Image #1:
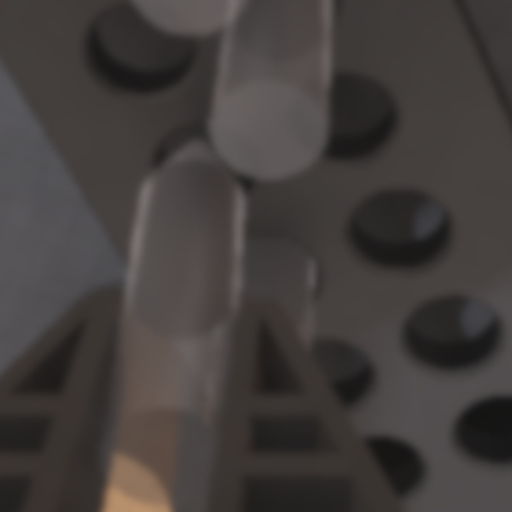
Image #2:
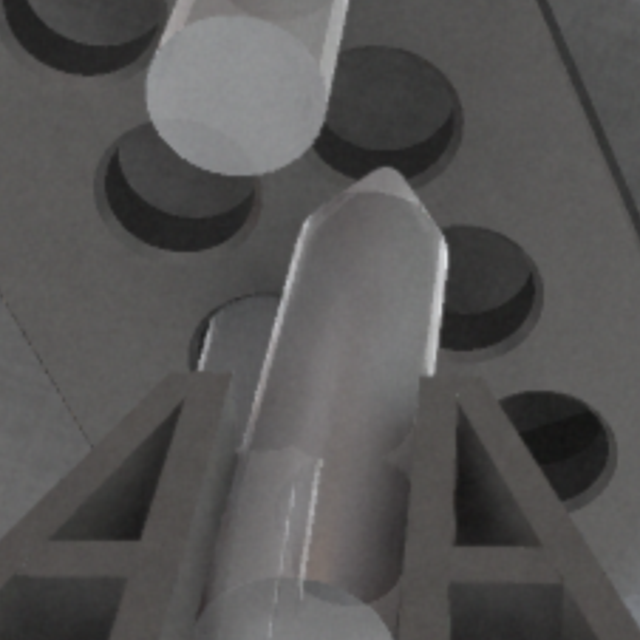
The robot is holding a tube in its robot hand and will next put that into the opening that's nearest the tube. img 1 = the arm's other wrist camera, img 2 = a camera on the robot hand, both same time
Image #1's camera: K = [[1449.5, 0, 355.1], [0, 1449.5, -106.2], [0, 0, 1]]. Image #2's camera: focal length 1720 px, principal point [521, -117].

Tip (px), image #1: [197, 150]
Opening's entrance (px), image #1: [207, 170]
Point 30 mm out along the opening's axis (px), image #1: [182, 331]
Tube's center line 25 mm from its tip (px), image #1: [184, 278]
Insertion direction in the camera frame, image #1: [0.00, -0.41, 0.91]
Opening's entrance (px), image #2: [378, 122]
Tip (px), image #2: [386, 182]
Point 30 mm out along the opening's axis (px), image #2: [348, 334]
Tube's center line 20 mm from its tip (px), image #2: [358, 327]
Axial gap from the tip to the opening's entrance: 2.3 mm
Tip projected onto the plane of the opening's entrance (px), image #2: [387, 168]
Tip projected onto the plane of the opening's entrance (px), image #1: [199, 140]

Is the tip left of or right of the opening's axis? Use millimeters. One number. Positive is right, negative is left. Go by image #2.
1.4

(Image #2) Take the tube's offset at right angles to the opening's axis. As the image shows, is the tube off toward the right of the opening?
Yes

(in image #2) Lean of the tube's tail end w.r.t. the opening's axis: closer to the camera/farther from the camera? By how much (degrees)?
1° farther

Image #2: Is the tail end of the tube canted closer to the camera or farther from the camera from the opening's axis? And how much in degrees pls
1° farther

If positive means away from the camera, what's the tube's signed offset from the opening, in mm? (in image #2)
+4.4 mm

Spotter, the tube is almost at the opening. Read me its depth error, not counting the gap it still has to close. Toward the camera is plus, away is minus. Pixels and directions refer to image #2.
-4.4 mm
